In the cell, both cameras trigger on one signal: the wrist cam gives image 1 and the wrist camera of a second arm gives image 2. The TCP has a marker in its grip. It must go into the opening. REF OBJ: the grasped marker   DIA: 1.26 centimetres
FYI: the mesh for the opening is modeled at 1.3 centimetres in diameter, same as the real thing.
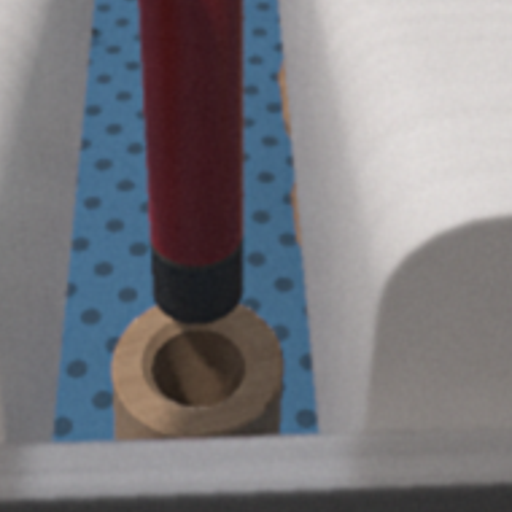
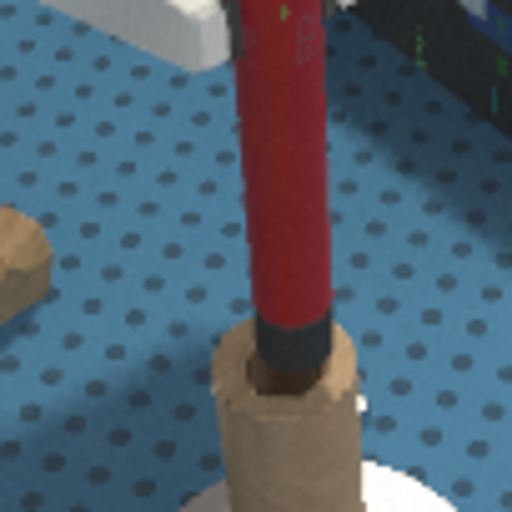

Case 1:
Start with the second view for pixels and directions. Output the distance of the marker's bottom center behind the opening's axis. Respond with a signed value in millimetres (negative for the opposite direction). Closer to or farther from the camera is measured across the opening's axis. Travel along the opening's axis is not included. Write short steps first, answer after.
The second view: bottom at [295, 346], opening at [284, 362]
The first view: bottom at [198, 293], opening at [198, 360]
Let g be the gap along the axis, d the offset away from the second view's camera, and s the offset to the right in the second view
s ≈ 2.0 mm
In the second view it looks 2.3 mm out along the axis: 0.64 g + 0.77 d = 2.3
In the first view it looks 8.6 mm out along the axis: 0.64 g - 0.69 d + 0.34 s = 8.6
Solving: g = 8.2 mm, d = -3.8 mm
=> -3.8
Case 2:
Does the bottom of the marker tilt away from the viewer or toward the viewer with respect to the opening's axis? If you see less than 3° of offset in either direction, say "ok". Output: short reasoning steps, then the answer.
Bottom at [295, 346]
50 mm back along its center line: [281, 114]
If it were straight, that would be at [274, 117]
The difference has a component of 2.1 px away from the viewer
At about 4.94 px/mm, that's 2.1 / 4.94 = 0.4 mm
Its top leans asin(0.4 / 50) = 0° that way
=> ok
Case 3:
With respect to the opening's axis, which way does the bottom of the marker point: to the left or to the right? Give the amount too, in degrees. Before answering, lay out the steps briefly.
Bottom at [295, 346]
50 mm back along its center line: [281, 114]
If it were straight, that would be at [274, 117]
The difference has a component of 7.4 px to the right
At about 7.07 px/mm, that's 7.4 / 7.07 = 1.0 mm
Its top leans asin(1.0 / 50) = 1° that way, so its bottom points to the left
=> left, 1°
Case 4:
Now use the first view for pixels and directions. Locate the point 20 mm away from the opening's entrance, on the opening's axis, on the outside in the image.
[199, 254]
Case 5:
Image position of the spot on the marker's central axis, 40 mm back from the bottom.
[192, 58]
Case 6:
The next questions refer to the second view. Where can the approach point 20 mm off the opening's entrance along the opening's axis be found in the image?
[275, 279]
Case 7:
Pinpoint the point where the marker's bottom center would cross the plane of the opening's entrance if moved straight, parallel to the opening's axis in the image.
[298, 379]
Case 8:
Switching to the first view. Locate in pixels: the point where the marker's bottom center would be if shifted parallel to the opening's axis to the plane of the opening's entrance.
[198, 335]
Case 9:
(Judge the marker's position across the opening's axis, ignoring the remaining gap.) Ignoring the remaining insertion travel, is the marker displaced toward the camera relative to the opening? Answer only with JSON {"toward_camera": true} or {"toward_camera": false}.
{"toward_camera": false}
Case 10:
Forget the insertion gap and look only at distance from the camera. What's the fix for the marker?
Move it toward the camera.
